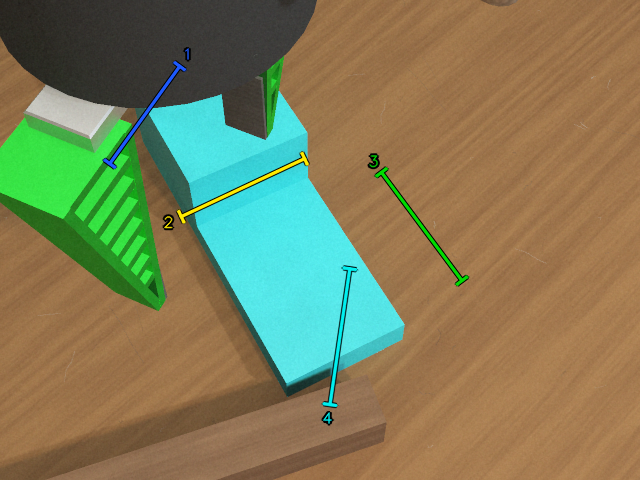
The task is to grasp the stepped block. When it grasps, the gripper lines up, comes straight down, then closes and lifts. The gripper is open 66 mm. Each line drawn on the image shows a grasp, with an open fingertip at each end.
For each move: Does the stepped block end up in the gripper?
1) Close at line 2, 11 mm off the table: Yes
